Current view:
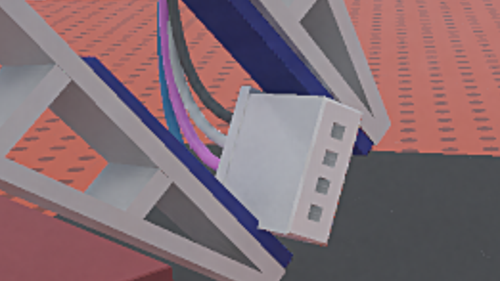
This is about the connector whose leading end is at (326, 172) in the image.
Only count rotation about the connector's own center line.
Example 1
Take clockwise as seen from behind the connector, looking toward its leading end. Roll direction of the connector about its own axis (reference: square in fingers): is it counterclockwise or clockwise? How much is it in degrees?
clockwise, 24.7 degrees
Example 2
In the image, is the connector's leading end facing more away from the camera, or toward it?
toward
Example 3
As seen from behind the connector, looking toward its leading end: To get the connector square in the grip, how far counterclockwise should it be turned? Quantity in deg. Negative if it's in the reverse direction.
24.7
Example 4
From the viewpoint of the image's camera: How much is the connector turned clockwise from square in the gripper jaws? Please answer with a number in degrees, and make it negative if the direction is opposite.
-24.7
